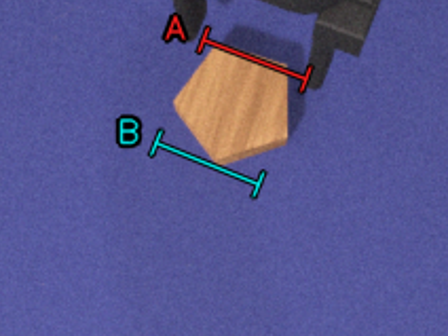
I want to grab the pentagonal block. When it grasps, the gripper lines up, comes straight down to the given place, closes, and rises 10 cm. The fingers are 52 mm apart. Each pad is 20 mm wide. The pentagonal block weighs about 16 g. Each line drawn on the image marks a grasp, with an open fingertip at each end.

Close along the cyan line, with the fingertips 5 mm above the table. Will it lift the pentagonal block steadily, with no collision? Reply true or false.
false
